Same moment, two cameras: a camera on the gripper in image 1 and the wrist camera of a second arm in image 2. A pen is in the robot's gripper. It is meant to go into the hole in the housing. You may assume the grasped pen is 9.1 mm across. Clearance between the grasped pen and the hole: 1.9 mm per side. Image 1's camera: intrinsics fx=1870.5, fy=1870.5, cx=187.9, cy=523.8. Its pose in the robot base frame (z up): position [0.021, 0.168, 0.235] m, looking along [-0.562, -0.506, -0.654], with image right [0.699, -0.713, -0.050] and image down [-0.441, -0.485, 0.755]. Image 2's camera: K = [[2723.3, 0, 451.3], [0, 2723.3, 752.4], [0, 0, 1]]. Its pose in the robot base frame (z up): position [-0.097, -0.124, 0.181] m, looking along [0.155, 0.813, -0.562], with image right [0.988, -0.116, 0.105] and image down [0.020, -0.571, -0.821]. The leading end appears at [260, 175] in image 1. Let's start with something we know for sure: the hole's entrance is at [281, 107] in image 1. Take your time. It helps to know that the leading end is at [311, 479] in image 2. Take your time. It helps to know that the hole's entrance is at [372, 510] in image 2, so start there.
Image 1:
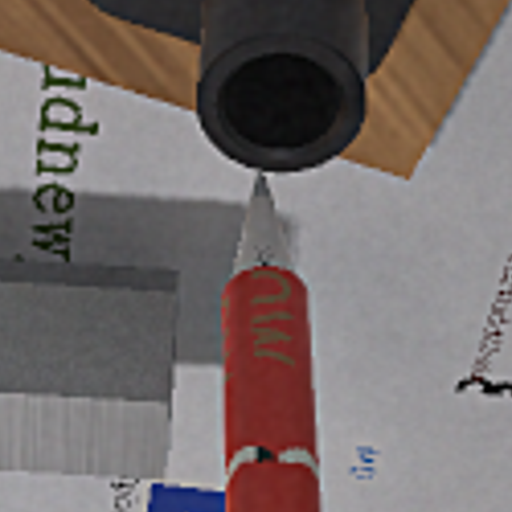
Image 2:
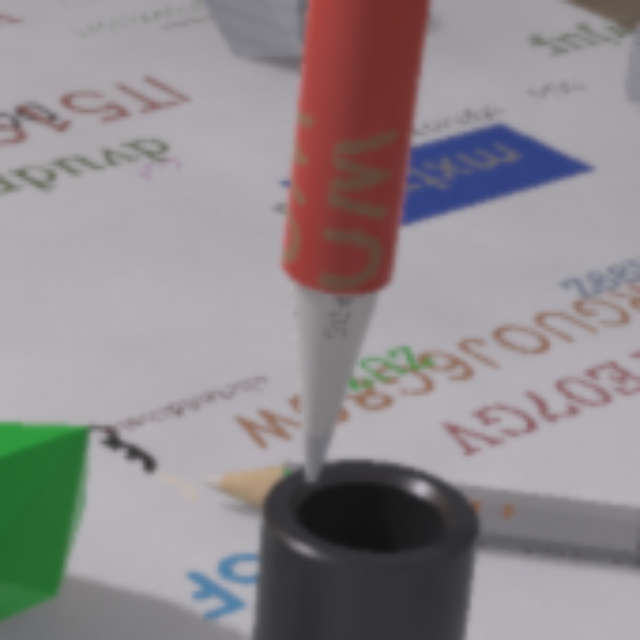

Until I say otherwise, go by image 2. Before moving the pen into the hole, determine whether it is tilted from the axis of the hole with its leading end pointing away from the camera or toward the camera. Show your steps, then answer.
If it were straight, the pen would be seen about 61° from end-on
It's seen about 59° from end-on
Its rear end leans 61 - 59 = 2° toward the camera, so its leading end points away from the camera
Answer: Away
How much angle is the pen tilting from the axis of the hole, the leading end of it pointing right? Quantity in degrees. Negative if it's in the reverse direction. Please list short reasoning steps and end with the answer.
Leading end at [311, 479]
30 mm back along its center line: [351, 149]
If it were straight, that would be at [341, 141]
The difference has a component of 11.7 px right
At about 12.91 px/mm, that's 11.7 / 12.91 = 0.9 mm
Its rear end leans asin(0.9 / 30) = 2° that way, so its leading end points left
Answer: -2
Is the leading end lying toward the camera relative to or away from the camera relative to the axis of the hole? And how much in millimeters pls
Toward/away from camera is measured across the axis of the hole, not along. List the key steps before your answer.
Image 2: leading end at [311, 479], hole at [372, 510]
Image 1: leading end at [260, 175], hole at [281, 107]
Let g be the gap along the axis, d the offset away from image 2's camera, and s the offset to the right in image 2
s ≈ -5.3 mm
In image 2 it looks 2.0 mm out along the axis: 0.87 g + 0.49 d + 0.01 s = 2.0
In image 1 it looks 7.4 mm out along the axis: 0.59 g - 0.64 d - 0.49 s = 7.4
Solving: g = 4.3 mm, d = -3.5 mm
Answer: Toward, 3.5 mm
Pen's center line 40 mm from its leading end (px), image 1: [270, 441]
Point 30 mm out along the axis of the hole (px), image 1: [276, 291]
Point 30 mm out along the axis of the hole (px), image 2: [405, 182]
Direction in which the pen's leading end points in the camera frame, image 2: [-0.13, 0.79, 0.59]
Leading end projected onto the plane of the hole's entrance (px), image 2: [307, 524]
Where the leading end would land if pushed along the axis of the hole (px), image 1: [261, 151]
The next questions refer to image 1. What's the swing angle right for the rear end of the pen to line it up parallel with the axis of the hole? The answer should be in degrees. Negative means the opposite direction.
-3
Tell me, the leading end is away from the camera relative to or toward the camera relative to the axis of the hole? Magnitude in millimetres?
Away, 6.1 mm
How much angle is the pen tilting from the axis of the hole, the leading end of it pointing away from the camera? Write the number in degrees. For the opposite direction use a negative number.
-1
